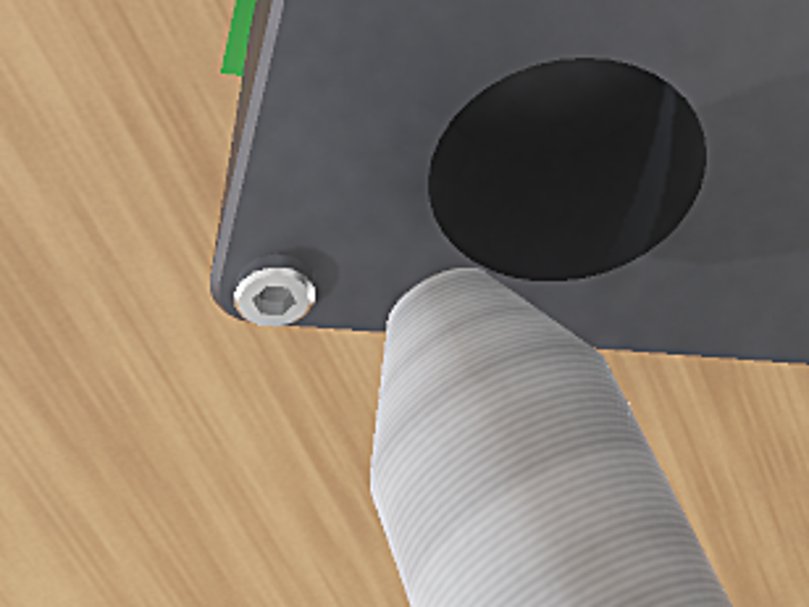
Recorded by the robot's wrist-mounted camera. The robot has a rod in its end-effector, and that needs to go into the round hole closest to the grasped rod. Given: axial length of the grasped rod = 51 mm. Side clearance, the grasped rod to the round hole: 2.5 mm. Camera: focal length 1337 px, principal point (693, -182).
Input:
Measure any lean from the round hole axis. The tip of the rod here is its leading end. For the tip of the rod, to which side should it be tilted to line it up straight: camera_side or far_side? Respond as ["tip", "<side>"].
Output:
["tip", "far_side"]
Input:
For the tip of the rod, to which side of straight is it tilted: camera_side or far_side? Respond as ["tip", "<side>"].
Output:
["tip", "camera_side"]
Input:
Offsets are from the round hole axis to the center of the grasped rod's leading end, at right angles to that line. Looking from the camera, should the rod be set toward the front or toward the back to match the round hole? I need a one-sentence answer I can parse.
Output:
It should be set toward the front.
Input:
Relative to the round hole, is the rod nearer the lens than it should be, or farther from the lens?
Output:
Farther
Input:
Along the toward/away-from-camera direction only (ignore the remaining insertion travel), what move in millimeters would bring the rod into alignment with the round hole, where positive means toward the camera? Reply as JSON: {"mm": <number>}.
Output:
{"mm": 4.4}
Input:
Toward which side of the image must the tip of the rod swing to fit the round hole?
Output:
Right
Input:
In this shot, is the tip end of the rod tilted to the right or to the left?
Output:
It's tilted to the left.
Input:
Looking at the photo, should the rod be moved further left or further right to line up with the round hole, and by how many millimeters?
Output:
Further right, 12.1 mm
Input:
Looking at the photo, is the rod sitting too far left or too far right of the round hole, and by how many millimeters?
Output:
Too far left, 12.1 mm
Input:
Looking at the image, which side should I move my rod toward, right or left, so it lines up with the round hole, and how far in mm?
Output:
Right, 12.1 mm
